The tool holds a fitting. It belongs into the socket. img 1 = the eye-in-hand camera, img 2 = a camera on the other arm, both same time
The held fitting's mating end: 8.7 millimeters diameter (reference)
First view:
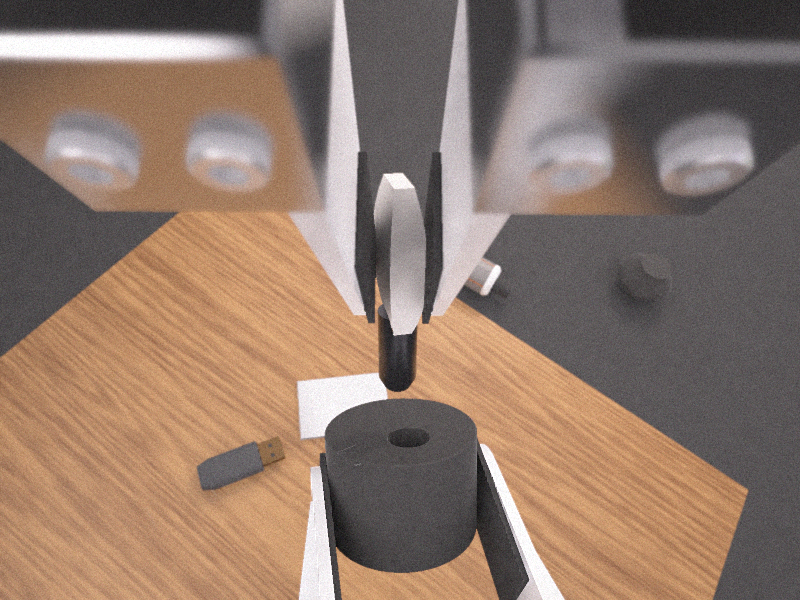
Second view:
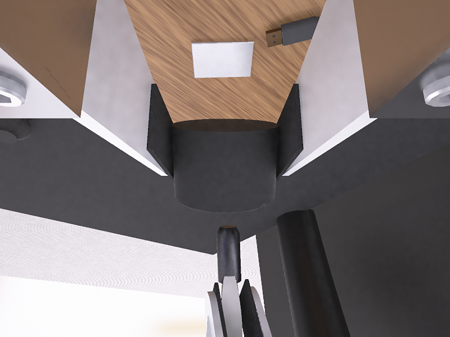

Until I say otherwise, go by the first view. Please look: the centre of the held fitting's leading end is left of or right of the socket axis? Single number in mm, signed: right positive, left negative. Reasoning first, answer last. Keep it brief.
Tip at (397, 383), socket at (408, 437)
Gap along the axis ≈ 12.3 mm
Pushed straight in, it lands at (398, 432)
Its miss has a component of 9.9 px left
Scale that way ≈ 4.22 px/mm
Offset = 9.9 / 4.22 = 2.3 mm
=> -2.3
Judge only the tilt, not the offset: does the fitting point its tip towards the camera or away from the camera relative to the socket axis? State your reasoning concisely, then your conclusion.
If it were straight, the fitting would be seen about 69° from end-on
It's seen about 52° from end-on
Its rear end leans 69 - 52 = 17° towards the camera, so its tip points away from the camera
=> Away
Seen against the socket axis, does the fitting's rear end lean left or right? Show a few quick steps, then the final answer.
Tip at (397, 383)
30 mm back along its center line: (398, 268)
If it were straight, that would be at (394, 256)
The difference has a component of 4.0 px right
At about 4.66 px/mm, that's 4.0 / 4.66 = 0.9 mm
Its rear end leans asin(0.9 / 30) = 2° that way, so its tip points left
=> Right
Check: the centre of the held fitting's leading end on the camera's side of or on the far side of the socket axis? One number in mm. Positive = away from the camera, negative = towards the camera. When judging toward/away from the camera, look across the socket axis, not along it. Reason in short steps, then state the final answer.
The first view: tip at (397, 383), socket at (408, 437)
The second view: tip at (227, 226), socket at (223, 198)
Let g be the gap along the axis, d the offset away from the first view's camera, and s the offset to the right in the first view
s ≈ -2.3 mm
In the first view it looks 12.1 mm out along the axis: 0.9 g + 0.44 d = 12.1
In the second view it looks 10.4 mm out along the axis: 0.93 g - 0.36 d + 0.08 s = 10.4
Solving: g = 12.3 mm, d = 2.4 mm
=> 2.4
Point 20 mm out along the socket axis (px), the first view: (406, 355)
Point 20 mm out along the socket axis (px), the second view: (223, 248)
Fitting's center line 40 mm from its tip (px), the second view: (231, 334)
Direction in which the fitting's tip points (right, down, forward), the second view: [-0.03, -1.00, 0.04]
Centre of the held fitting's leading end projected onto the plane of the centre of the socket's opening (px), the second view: (228, 195)
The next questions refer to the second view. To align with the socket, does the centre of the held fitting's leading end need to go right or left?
Left
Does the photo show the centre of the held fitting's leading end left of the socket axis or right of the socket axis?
Right
